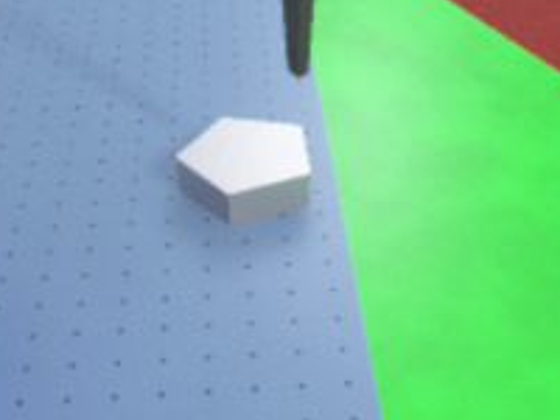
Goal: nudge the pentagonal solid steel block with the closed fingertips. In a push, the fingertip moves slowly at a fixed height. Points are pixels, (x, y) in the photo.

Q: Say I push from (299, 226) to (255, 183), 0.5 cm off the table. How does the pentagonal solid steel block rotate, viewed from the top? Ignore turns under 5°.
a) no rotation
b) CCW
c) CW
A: a
